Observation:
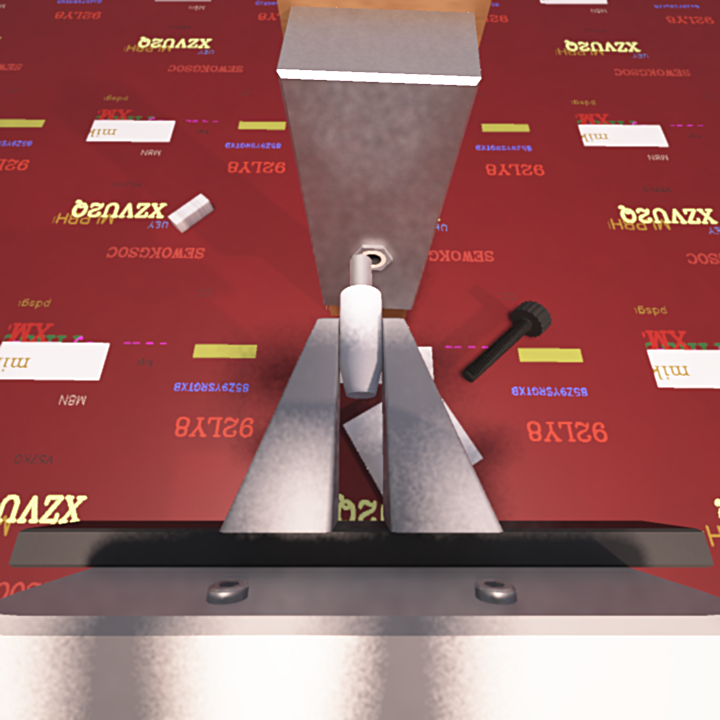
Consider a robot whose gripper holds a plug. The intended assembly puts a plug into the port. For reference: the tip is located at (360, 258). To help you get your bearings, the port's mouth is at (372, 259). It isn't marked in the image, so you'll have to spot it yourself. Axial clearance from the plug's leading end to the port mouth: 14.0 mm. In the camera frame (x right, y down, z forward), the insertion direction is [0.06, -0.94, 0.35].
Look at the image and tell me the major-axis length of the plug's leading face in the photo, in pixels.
15 px
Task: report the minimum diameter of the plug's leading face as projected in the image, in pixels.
9 px
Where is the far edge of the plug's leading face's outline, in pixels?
(360, 263)
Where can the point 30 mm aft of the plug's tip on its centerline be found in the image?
(360, 370)
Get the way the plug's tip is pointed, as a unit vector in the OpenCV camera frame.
[0.00, -0.94, 0.34]
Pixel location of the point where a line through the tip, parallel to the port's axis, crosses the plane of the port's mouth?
(363, 215)
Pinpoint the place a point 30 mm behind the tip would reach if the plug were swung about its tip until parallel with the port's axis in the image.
(353, 369)
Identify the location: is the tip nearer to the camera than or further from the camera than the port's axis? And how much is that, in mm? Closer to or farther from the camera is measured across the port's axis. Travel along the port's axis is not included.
Nearer, 18.6 mm
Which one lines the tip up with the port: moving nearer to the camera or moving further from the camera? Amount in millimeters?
Further, 18.6 mm
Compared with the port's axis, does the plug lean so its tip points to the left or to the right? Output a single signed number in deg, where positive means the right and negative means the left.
-3
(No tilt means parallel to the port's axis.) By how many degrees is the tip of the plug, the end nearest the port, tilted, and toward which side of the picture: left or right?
3° to the left
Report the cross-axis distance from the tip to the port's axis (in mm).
18.9 mm
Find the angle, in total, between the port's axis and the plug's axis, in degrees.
3°
